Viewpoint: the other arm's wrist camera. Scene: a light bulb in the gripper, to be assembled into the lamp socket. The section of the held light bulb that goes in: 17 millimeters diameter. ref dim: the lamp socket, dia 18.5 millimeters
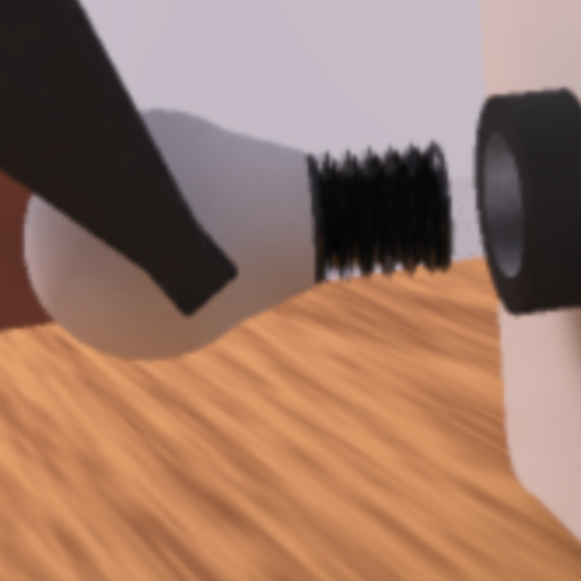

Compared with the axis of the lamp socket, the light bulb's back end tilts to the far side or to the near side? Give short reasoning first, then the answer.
If it were straight, the light bulb would be seen about 77° from end-on
It's seen about 83° from end-on
Its back end leans 83 - 77 = 6° to the far side, so its leading end points to the near side
Answer: far side
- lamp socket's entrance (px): (503, 204)
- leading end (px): (443, 206)
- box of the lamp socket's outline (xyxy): [484, 132, 523, 277]
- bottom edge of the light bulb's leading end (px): (448, 268)

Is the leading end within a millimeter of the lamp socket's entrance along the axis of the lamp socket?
no
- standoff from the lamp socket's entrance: 8.4 mm
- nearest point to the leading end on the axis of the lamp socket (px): (439, 212)
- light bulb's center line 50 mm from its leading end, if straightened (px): (34, 254)
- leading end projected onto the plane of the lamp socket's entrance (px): (507, 199)
